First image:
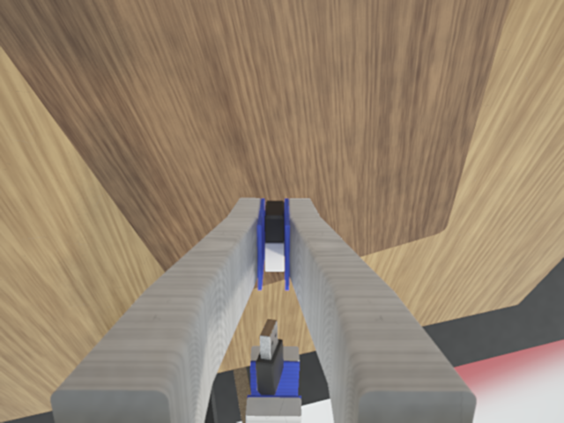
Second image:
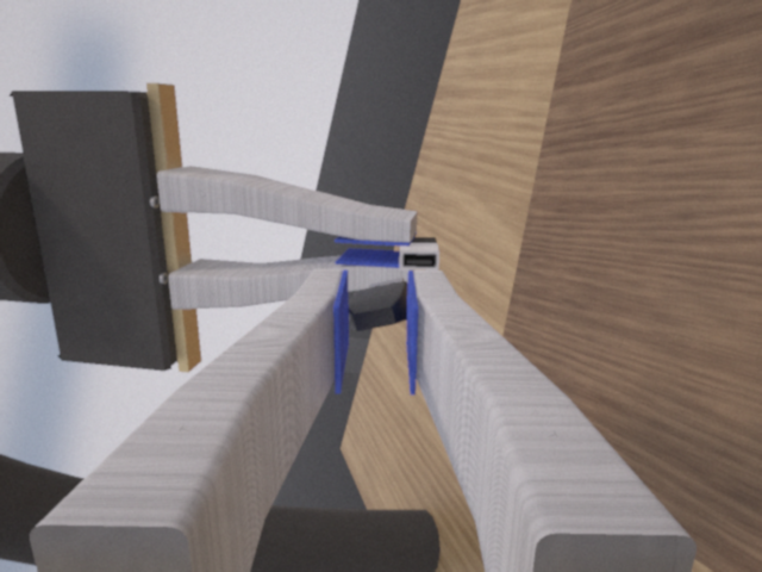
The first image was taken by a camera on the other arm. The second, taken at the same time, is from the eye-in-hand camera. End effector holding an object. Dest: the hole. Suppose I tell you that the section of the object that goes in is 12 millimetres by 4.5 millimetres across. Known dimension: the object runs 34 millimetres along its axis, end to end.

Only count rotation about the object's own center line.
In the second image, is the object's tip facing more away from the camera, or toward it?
away
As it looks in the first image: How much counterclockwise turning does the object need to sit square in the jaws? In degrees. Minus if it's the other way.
14
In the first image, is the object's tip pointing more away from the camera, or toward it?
toward
